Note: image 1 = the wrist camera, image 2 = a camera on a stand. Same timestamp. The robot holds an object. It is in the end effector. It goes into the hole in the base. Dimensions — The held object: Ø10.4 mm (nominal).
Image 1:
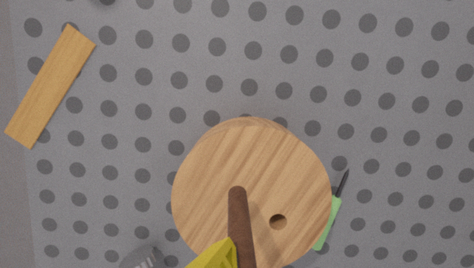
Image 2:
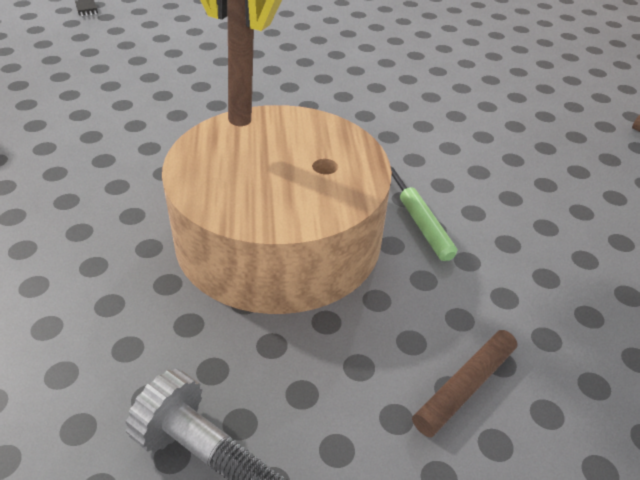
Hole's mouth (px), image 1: (278, 222)
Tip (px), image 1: (237, 194)
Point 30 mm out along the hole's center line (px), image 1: (288, 255)
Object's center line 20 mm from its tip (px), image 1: (238, 216)
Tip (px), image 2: (239, 119)
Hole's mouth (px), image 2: (325, 166)
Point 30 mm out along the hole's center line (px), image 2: (328, 109)
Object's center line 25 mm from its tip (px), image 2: (240, 69)
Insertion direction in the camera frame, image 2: [-0.04, 0.72, 0.69]
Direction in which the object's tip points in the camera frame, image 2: [-0.10, 0.69, 0.72]
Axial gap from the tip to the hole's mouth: 18.3 mm
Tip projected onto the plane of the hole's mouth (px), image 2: (241, 153)
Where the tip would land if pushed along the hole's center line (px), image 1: (237, 180)
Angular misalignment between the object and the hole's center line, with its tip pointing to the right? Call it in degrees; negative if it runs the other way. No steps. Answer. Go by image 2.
-4
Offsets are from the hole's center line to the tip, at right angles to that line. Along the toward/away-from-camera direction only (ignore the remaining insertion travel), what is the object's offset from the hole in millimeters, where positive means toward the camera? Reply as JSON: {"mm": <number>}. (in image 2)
{"mm": -10.2}
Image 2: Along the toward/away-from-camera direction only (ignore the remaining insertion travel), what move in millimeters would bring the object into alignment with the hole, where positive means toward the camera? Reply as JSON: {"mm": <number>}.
{"mm": 10.2}
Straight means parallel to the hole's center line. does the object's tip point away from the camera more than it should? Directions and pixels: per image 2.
yes
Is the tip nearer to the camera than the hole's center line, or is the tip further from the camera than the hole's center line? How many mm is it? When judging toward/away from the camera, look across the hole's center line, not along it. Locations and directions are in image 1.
34.0 mm nearer
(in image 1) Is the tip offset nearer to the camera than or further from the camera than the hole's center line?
Nearer
